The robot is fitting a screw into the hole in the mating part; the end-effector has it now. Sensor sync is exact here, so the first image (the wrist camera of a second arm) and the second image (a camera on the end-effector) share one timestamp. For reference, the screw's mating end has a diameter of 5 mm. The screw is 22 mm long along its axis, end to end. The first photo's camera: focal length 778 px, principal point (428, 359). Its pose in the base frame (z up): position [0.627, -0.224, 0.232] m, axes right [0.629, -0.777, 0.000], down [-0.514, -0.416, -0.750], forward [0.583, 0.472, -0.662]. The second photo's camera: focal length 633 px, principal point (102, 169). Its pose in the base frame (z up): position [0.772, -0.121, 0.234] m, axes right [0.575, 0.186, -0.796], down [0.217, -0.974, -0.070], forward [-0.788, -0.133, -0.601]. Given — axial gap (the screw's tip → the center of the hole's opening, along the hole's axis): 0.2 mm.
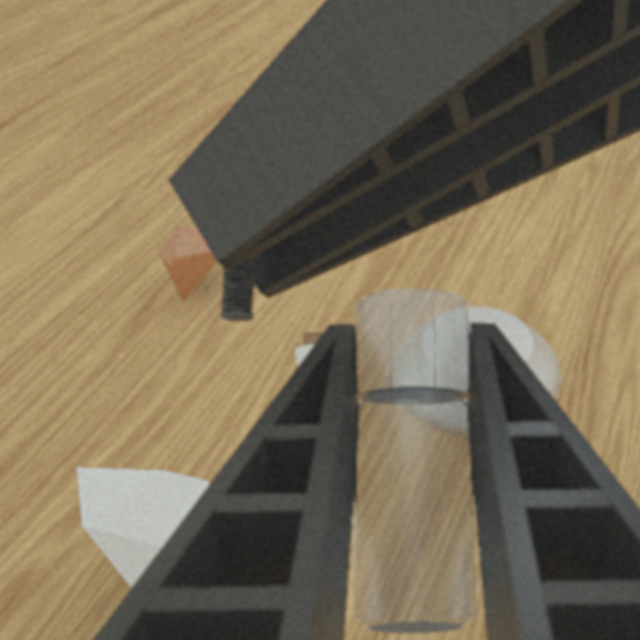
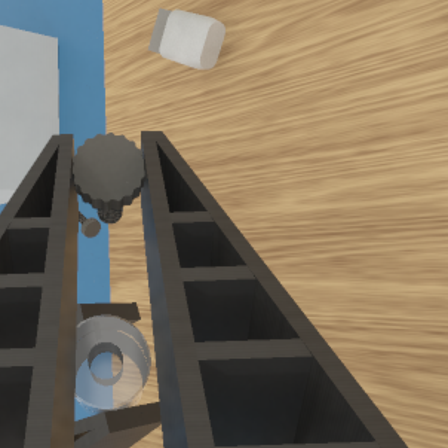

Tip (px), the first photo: (236, 318)
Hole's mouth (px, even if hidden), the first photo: (412, 304)
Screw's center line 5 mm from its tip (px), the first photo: (238, 285)
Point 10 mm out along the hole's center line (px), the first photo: (411, 237)
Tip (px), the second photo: (109, 212)
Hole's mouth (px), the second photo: (105, 360)
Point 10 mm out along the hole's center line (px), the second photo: (104, 351)
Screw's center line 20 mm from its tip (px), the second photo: (108, 170)
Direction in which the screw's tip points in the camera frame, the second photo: [0.02, 0.40, 0.92]
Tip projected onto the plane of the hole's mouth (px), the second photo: (110, 212)
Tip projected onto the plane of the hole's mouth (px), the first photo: (236, 319)
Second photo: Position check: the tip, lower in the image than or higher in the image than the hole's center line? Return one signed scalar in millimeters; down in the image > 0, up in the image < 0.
-27.1
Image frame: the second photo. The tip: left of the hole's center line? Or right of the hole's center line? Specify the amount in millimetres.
Right, 0.9 mm
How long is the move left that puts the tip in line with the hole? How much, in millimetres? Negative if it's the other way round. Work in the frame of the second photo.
0.9
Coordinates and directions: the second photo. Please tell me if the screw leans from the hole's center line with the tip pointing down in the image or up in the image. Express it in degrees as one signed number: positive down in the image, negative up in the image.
-1
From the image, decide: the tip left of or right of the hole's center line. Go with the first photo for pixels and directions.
Left
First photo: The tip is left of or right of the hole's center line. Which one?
Left
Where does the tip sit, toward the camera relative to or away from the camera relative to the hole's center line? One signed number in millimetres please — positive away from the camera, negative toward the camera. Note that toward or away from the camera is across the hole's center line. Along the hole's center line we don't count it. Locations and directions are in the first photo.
10.3
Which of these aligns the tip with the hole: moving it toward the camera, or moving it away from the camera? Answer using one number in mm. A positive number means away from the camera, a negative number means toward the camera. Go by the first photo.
-10.3
